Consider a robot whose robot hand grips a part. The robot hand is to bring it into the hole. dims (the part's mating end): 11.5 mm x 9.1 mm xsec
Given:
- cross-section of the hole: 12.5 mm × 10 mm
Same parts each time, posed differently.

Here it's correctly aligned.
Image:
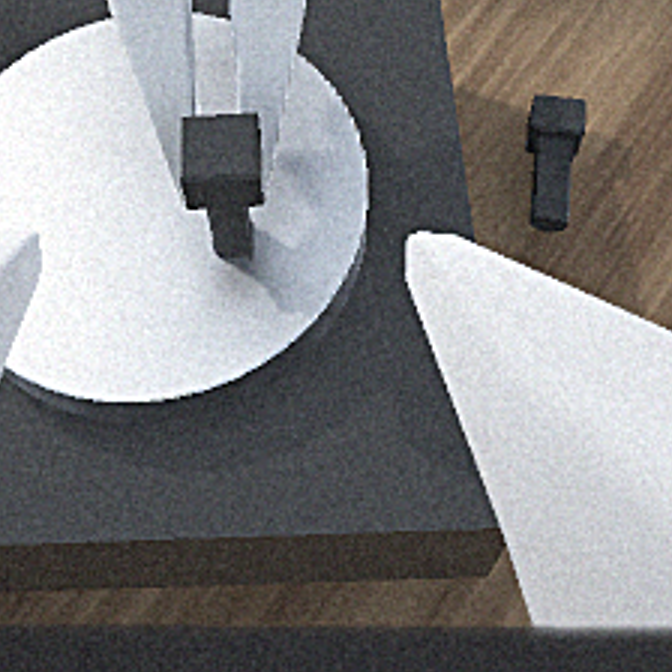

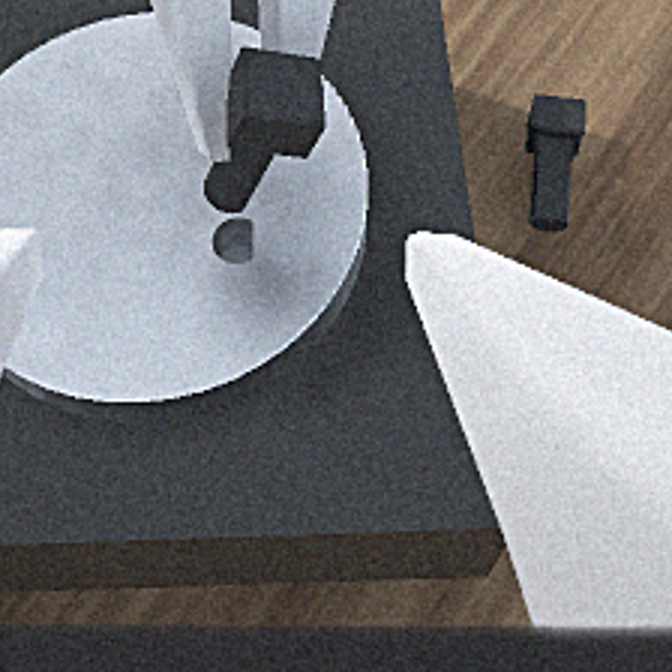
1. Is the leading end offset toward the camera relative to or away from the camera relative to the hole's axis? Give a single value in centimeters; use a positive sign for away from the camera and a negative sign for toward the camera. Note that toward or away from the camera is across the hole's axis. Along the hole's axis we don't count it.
0.0

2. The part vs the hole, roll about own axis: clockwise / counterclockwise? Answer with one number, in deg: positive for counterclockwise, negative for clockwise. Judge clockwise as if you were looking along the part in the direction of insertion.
-1

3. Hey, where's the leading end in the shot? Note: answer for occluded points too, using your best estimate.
(228, 191)

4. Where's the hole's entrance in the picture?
(237, 240)

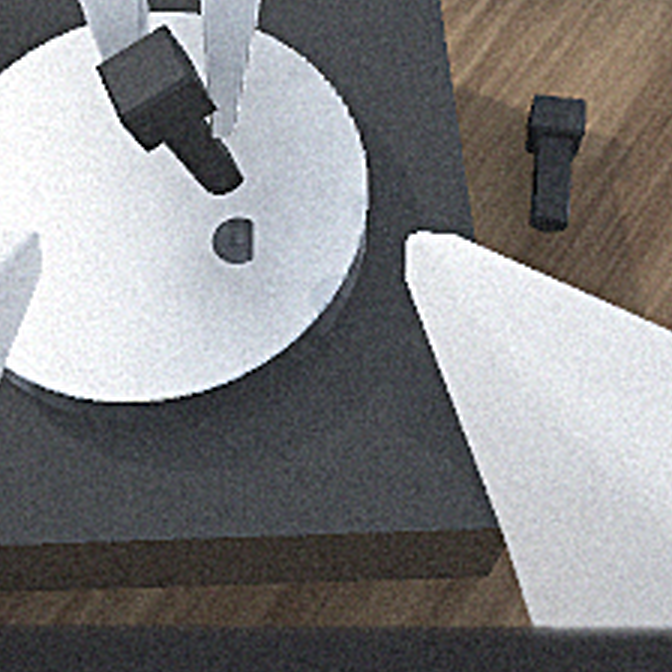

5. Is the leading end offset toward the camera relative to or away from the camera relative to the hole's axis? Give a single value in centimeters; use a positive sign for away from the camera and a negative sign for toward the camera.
0.4

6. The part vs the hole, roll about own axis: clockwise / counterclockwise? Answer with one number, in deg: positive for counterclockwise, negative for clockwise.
23

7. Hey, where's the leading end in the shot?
(224, 172)

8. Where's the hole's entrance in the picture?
(237, 240)

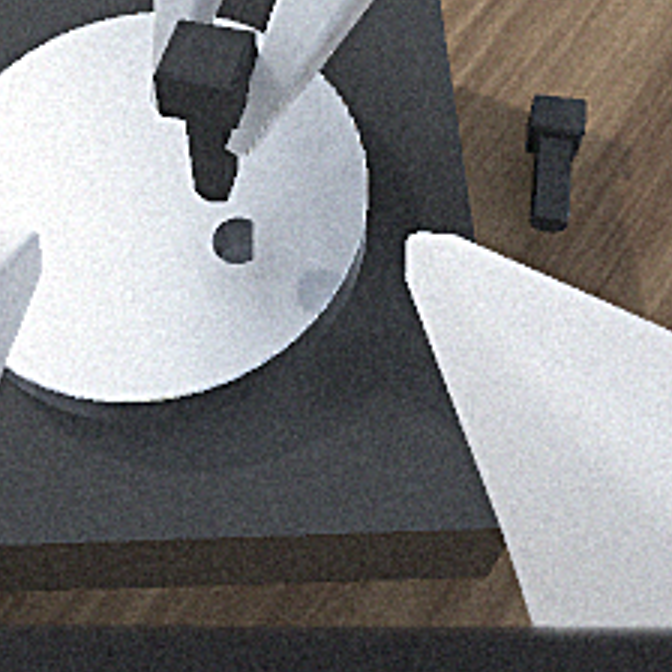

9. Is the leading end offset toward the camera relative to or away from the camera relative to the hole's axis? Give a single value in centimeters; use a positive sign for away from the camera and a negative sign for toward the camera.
0.3

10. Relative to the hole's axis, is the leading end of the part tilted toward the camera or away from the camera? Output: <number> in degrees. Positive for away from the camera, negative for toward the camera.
-8

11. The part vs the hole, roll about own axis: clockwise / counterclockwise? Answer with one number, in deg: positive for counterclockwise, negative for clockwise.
-16

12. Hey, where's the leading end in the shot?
(219, 183)

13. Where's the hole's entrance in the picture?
(237, 240)
